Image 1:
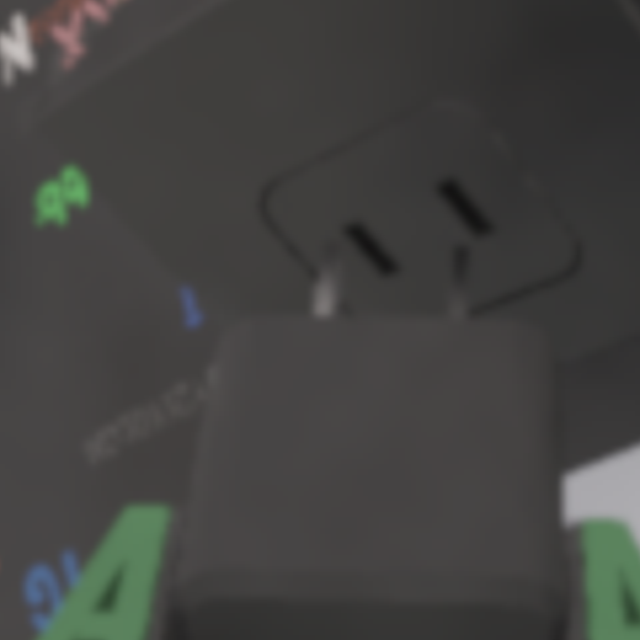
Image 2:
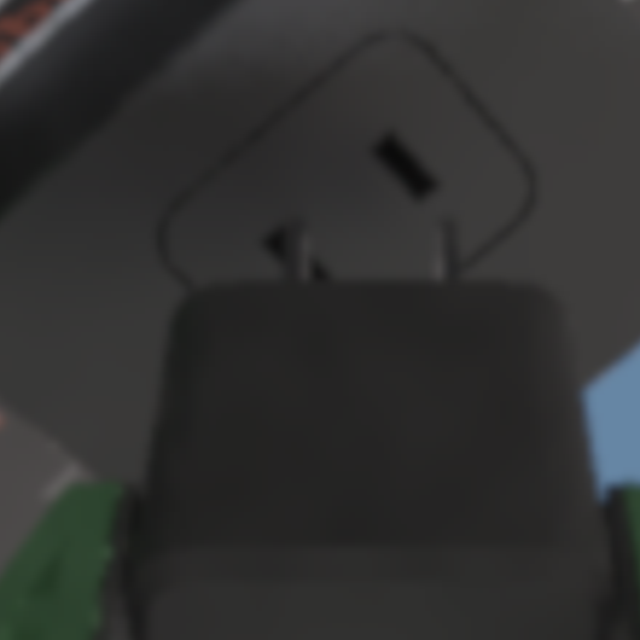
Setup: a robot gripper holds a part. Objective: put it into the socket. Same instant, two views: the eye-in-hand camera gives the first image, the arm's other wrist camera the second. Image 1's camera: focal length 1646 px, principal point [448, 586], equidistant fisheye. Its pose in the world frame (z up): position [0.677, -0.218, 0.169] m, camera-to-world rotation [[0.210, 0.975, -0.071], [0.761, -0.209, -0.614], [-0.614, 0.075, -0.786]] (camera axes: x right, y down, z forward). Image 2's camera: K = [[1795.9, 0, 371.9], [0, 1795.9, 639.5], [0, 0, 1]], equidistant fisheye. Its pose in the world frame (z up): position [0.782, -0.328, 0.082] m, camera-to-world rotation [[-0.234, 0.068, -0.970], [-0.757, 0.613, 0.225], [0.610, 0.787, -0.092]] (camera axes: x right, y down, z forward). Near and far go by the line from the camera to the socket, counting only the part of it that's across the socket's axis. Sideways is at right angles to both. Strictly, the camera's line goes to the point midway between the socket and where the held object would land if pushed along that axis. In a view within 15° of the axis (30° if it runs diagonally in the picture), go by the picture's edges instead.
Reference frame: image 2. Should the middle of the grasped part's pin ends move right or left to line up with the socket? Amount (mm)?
0.0 mm

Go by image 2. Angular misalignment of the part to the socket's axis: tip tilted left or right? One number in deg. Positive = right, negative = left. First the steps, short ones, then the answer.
Tip at [371, 246]
30 mm back along its center line: [371, 456]
If it were straight, that would be at [477, 419]
The difference has a component of 109.8 px left
At about 13.9 px/mm, that's 109.8 / 13.9 = 7.9 mm
Its tail end leans asin(7.9 / 30) = 15° that way, so its tip points right
=> 15

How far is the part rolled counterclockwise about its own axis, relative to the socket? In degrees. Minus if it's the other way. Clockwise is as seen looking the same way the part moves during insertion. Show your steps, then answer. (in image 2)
Across its tip, its midline runs from [288, 246] to [454, 246]
Matched to the socket, that would run from [307, 289] to [438, 202]
So it's rolled about 38° clockwise
=> -38
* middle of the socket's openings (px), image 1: [417, 229]
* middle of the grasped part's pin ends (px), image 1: [396, 266]
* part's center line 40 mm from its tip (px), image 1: [376, 552]
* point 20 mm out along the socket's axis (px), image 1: [356, 358]
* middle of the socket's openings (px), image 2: [350, 213]
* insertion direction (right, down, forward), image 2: [-0.25, -0.59, 0.76]
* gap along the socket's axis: 6.5 mm
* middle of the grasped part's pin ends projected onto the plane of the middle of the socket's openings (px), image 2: [353, 216]
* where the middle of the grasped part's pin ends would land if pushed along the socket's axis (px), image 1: [415, 226]

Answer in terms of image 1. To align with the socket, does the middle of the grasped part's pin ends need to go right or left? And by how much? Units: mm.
right, 0.3 mm
